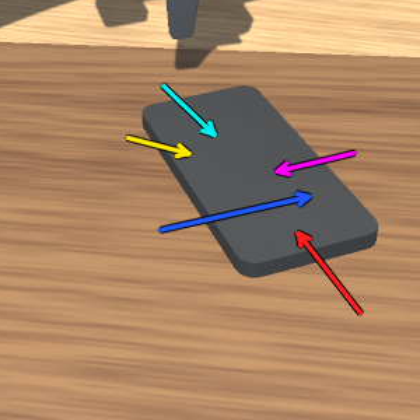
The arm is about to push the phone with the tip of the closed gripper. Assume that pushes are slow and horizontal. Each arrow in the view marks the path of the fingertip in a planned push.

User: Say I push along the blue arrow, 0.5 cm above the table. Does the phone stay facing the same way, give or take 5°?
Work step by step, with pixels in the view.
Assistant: The push goes from (160, 229) to (309, 196).
In the view, it goes mostly right.
The center of mass is at (248, 169).
The push's line passes below the center of mass.
Pushing right, below the center of mass, turns it counterclockwise.
Answer: No
